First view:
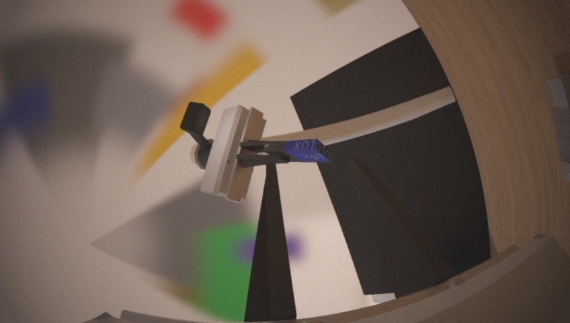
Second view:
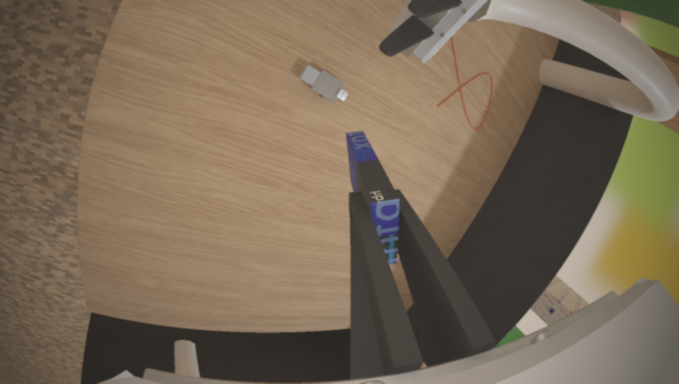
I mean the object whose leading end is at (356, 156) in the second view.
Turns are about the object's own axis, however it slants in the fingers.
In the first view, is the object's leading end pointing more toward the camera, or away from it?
Toward
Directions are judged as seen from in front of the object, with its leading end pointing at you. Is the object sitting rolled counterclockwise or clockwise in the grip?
Clockwise
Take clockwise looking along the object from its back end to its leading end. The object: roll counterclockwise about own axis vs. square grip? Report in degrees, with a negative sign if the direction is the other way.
5.3
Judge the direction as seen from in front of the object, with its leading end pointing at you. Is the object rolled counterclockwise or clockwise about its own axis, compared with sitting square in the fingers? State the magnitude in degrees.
Clockwise, 5.3°
